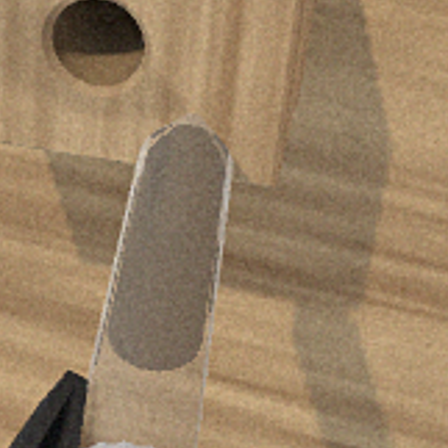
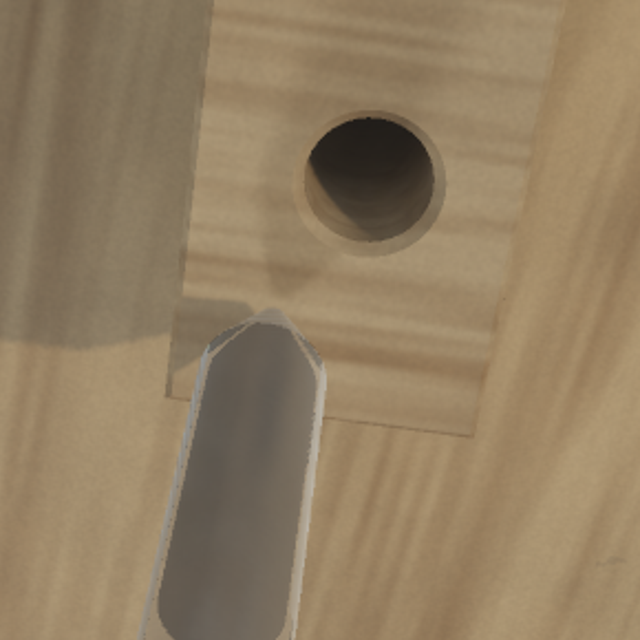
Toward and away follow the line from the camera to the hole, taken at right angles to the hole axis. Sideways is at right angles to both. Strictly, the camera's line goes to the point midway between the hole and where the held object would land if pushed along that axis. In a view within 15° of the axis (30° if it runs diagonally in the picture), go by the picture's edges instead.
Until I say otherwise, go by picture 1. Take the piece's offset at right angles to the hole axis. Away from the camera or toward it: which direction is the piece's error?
Away from the camera.
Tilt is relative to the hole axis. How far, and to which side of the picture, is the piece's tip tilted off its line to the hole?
5° to the left
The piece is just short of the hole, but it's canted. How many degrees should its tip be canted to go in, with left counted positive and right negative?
-5°
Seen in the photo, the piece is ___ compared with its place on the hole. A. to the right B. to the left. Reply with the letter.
A
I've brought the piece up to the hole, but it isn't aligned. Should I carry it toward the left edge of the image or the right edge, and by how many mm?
The left edge, 18 mm
